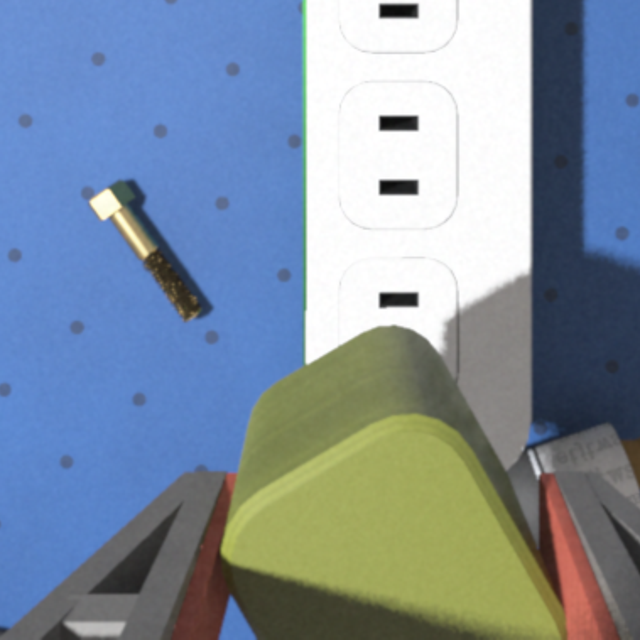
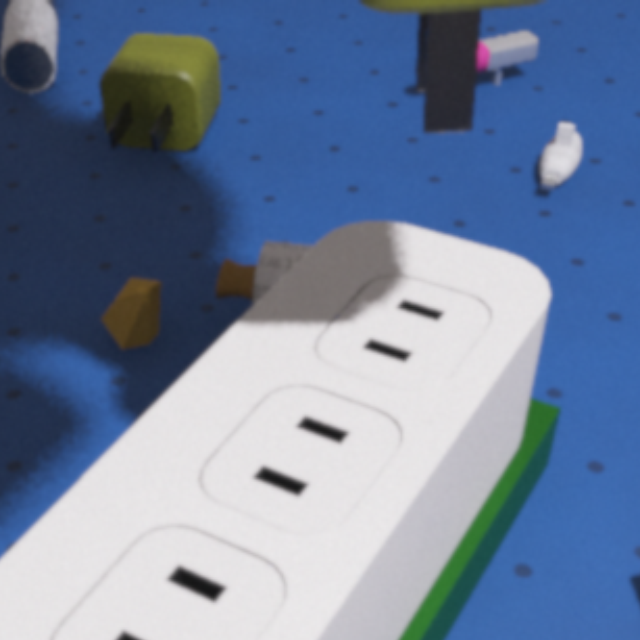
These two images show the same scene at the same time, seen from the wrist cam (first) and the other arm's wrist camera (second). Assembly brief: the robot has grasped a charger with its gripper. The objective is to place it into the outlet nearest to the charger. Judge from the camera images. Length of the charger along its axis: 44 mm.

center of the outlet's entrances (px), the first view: [398, 332]
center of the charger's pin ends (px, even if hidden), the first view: [374, 397]
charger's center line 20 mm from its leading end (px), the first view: [382, 469]
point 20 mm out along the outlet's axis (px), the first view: [403, 373]
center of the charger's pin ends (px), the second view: [442, 109]
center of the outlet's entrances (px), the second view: [404, 329]
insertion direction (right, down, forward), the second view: [0.04, 0.70, 0.71]
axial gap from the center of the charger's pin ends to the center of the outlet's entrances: 42.5 mm
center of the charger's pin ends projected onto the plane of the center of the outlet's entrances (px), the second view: [418, 358]
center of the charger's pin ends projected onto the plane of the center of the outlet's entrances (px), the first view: [371, 302]

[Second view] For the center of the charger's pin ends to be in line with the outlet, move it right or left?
left

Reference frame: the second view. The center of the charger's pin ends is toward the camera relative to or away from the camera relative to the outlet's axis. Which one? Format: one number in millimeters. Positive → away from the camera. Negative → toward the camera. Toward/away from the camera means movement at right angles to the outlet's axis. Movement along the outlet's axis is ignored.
-7.4

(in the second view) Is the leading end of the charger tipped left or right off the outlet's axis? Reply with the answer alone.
right

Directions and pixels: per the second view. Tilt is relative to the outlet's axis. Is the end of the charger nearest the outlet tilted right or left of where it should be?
right

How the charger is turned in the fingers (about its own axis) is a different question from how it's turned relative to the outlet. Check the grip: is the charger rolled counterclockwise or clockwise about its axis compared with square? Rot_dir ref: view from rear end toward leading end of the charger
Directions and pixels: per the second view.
counterclockwise

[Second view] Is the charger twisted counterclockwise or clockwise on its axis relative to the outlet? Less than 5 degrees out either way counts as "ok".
counterclockwise

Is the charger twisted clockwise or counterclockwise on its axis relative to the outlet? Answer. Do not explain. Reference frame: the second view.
counterclockwise
